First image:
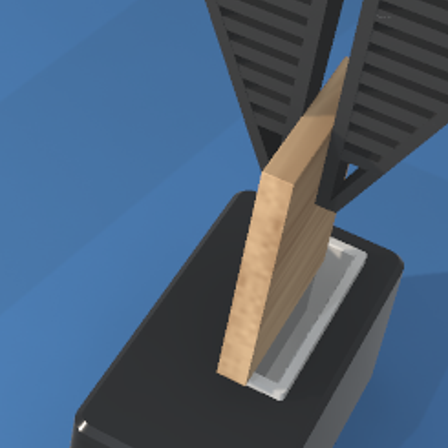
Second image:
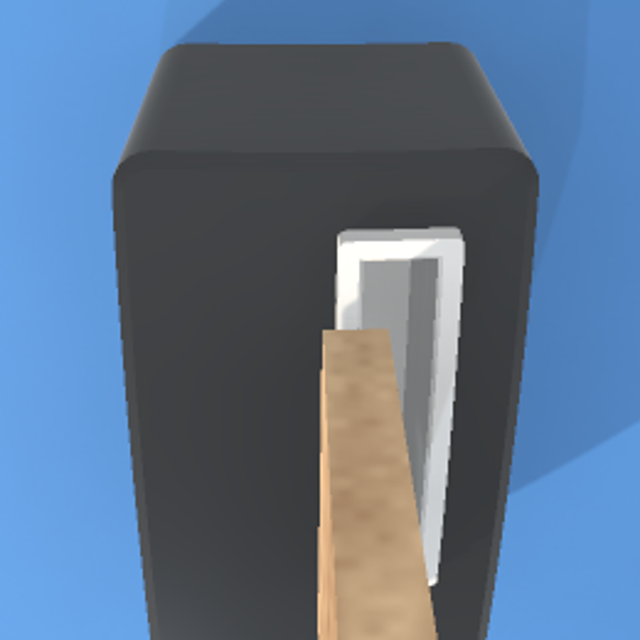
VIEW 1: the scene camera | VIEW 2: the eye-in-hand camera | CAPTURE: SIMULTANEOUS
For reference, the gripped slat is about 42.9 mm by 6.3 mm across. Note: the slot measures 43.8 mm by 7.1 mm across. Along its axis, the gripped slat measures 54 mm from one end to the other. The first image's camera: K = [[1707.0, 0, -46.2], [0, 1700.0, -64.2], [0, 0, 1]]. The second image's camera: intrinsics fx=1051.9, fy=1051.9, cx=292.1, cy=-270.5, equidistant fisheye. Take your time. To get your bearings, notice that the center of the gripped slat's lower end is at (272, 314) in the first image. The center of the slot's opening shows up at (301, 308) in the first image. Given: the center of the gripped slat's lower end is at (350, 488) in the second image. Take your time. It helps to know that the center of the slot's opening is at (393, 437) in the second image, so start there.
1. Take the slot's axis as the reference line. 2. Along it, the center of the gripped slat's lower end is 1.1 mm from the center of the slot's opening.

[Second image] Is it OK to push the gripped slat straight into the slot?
Not yet. Shift the gripped slat 4.9 mm to the right and 6.0 mm toward the viewer. Then guide it straight in.
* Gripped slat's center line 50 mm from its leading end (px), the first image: (316, 134)
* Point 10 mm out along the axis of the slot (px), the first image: (310, 274)
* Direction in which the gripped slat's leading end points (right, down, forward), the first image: [-0.07, 0.83, 0.56]
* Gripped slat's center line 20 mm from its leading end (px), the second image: (360, 623)
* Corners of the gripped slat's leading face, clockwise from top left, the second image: (322, 328), (388, 327), (373, 614), (317, 615)
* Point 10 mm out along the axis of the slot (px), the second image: (401, 498)
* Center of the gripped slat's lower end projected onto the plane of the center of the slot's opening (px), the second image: (349, 482)
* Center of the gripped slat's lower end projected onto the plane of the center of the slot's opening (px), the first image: (271, 318)
